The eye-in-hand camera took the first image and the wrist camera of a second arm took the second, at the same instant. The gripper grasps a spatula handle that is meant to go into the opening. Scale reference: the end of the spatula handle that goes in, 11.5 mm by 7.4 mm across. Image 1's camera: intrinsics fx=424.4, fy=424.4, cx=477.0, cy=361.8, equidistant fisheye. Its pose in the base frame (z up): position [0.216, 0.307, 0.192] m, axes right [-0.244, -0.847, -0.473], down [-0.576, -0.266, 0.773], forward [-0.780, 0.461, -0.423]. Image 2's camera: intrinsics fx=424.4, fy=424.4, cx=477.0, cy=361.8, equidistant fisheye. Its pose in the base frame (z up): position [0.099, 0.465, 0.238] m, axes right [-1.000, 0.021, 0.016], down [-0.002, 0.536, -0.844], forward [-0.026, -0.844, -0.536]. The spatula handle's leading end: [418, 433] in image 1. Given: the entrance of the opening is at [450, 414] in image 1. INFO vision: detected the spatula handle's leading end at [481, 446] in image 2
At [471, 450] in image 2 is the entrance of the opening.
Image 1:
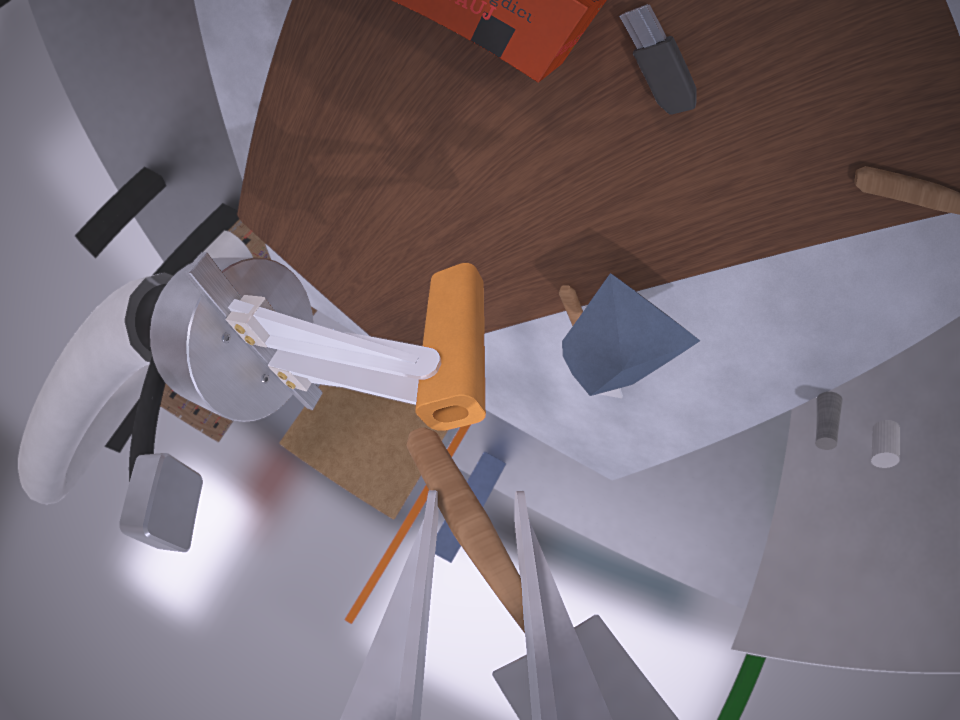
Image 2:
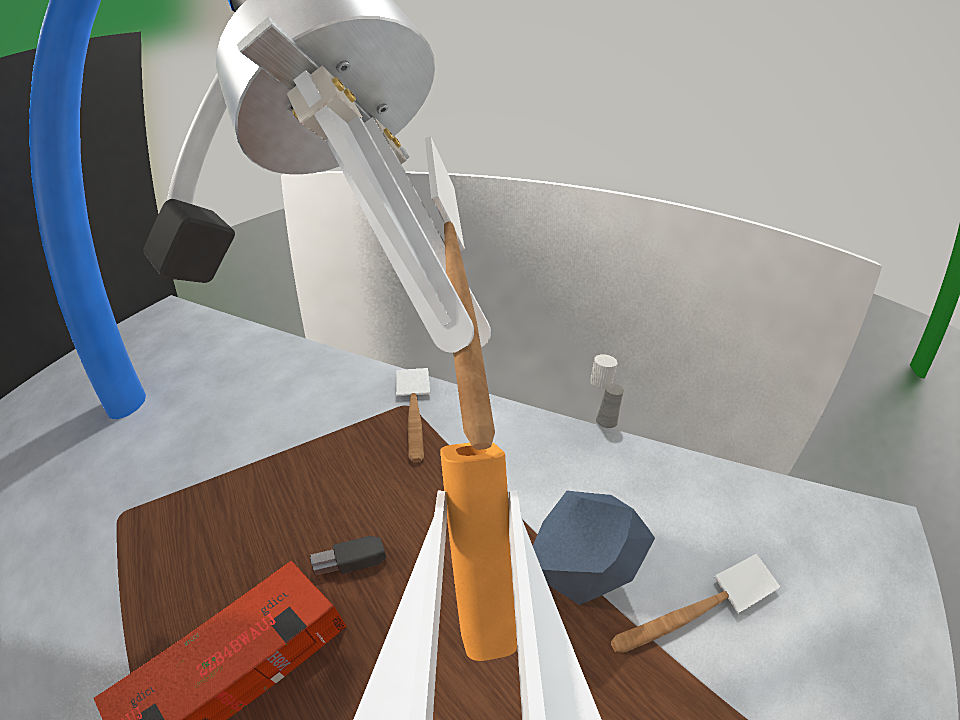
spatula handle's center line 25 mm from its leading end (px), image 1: [448, 486]
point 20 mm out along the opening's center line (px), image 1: [448, 467]
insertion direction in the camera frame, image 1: [0.00, -0.75, 0.66]
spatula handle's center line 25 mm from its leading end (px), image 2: [469, 363]
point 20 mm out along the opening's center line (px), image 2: [465, 383]
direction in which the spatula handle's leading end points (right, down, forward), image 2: [0.14, 0.88, -0.45]
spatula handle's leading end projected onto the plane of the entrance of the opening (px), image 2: [483, 460]
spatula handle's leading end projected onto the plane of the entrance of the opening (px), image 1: [418, 423]
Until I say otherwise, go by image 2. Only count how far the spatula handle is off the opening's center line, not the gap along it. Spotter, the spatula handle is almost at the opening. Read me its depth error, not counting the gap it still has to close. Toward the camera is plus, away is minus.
+12.5 mm
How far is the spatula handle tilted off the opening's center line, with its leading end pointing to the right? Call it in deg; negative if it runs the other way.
+4
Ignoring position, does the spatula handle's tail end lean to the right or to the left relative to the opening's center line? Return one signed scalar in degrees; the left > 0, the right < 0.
+4
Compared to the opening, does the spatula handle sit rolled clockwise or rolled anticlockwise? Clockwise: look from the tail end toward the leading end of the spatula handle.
clockwise
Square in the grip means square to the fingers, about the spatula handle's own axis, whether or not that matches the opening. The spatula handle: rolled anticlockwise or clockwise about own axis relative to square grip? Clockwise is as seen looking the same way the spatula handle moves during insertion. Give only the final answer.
anticlockwise
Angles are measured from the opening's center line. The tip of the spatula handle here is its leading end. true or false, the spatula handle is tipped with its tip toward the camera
true
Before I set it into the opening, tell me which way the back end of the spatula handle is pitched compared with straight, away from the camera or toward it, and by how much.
Away from the camera by 29°
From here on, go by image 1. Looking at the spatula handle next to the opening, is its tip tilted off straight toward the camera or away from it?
Its tip is tilted off away from the camera.
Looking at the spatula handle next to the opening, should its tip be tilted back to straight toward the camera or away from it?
Its tip should be tilted back toward the camera.
